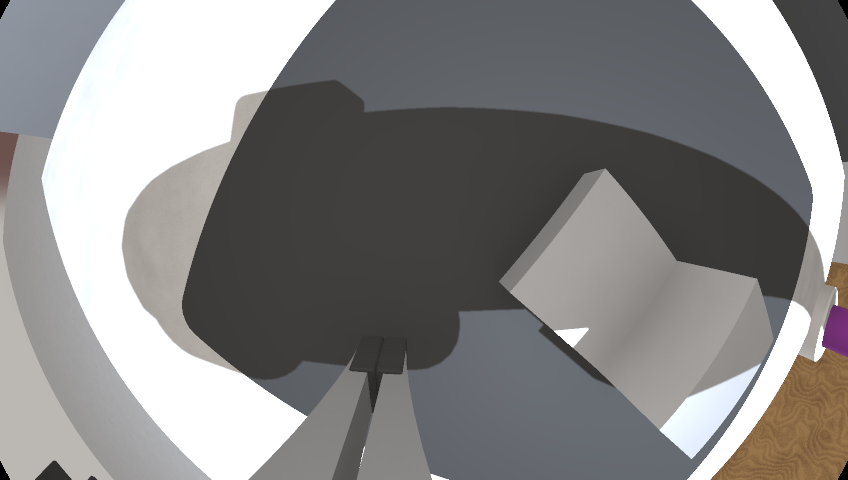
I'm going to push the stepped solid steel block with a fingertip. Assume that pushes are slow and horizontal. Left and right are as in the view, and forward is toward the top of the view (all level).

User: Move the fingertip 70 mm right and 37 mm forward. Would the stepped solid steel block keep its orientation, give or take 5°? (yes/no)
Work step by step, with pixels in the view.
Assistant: The push goes from (385, 357) to (583, 253).
In the view, it goes mostly right.
The center of mass is at (660, 331). Projected to the push's height, it's at (645, 323).
The push's line passes above the center of mass.
Pushing right, above the center of mass, turns it clockwise.
Answer: no
